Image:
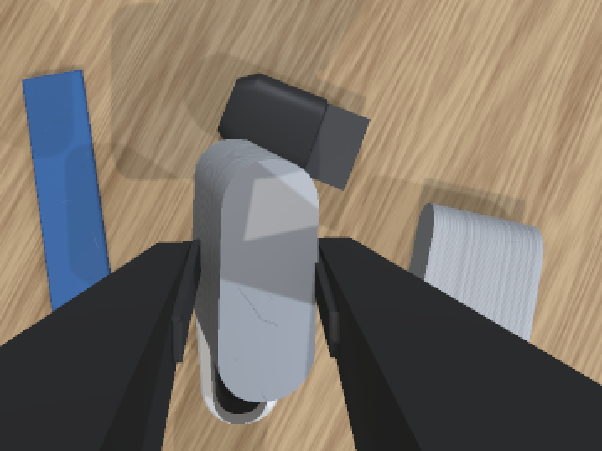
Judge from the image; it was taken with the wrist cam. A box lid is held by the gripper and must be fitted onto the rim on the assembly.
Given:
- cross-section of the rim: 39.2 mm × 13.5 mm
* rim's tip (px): (236, 341)
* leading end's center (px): (231, 233)
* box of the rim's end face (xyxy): [205, 262, 267, 424]
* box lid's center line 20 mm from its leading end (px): (251, 257)
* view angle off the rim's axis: 17.3°
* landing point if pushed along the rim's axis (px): (233, 223)
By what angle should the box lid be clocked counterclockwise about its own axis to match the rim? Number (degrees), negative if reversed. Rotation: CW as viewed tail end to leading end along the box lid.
+5.4
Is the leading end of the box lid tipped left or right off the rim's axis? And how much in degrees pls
13.5° left
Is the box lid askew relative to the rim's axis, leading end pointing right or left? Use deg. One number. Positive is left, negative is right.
+13.5
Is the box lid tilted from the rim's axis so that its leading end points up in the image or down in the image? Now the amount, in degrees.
5.5° up
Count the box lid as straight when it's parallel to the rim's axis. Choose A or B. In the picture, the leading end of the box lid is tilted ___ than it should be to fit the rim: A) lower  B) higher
B
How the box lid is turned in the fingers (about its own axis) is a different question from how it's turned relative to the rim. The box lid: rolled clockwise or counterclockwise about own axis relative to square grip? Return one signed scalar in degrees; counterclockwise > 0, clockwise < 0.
-2.9
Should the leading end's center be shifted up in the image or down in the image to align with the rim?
down
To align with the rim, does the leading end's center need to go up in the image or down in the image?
down
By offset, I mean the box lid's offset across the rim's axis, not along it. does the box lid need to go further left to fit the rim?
no
